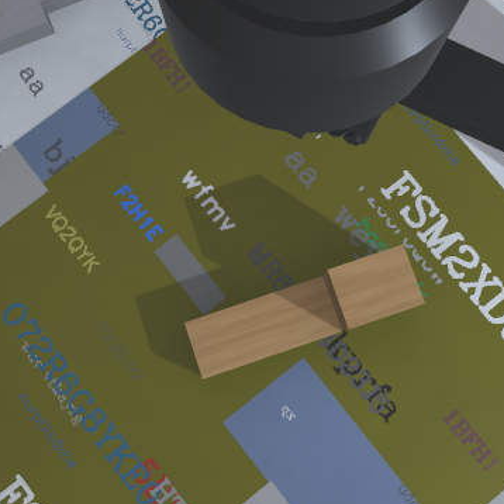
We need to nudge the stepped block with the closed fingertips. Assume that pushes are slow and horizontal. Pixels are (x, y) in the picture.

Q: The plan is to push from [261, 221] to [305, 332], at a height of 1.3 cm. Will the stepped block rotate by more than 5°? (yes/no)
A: yes
